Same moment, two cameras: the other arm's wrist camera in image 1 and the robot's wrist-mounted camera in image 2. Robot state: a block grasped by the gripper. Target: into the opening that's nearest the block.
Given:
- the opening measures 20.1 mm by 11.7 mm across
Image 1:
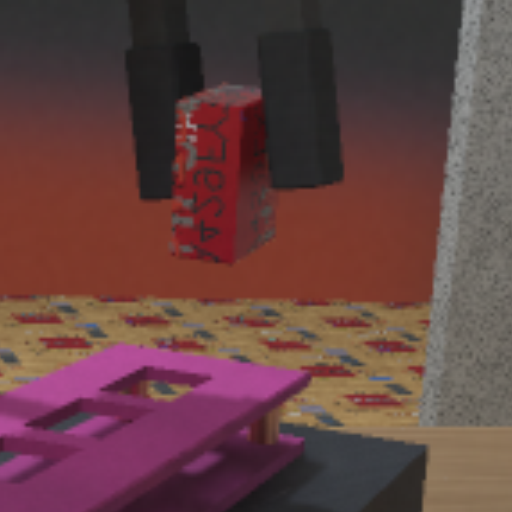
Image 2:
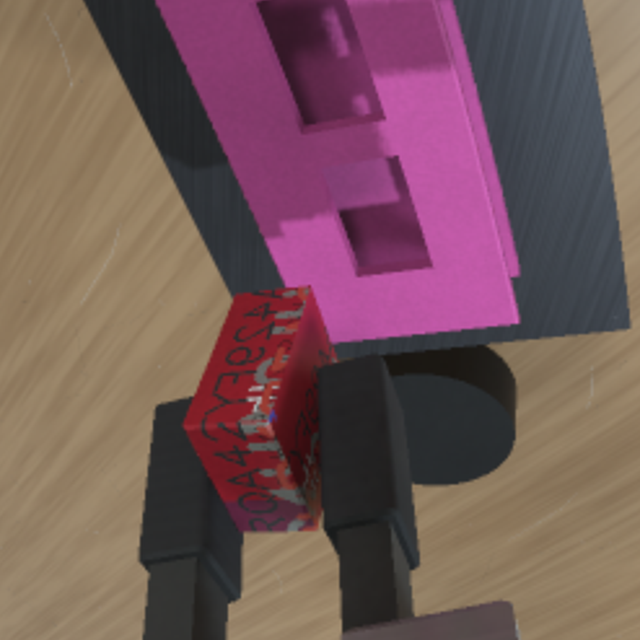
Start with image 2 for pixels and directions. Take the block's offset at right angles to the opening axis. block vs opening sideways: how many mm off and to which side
7.1 mm, left
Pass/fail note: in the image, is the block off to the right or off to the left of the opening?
Off to the left
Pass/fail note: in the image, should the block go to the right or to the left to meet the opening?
To the right
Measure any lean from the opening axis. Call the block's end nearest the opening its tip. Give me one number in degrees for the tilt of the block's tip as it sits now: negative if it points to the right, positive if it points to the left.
-2°
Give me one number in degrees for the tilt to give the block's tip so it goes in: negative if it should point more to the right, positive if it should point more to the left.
+2°
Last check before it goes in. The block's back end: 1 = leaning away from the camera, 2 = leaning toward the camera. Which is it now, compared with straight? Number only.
2
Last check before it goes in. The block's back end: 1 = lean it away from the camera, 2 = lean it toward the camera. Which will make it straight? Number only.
1
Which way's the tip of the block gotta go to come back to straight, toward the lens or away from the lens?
Toward
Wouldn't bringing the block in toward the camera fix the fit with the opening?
Yes
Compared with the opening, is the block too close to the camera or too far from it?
Too far
